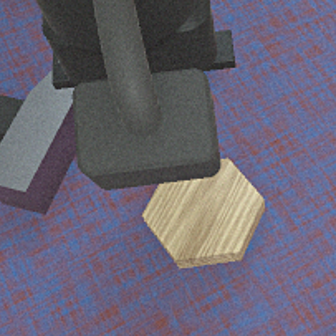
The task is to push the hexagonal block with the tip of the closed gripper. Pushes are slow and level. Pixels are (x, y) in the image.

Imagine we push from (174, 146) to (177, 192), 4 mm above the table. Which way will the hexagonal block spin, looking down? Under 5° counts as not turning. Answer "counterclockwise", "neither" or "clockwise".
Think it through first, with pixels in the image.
In the image, it goes mostly down.
The center of mass is at (204, 212).
The push's line passes left of the center of mass.
Pushing down, left of the center of mass, turns it counterclockwise.
Answer: counterclockwise
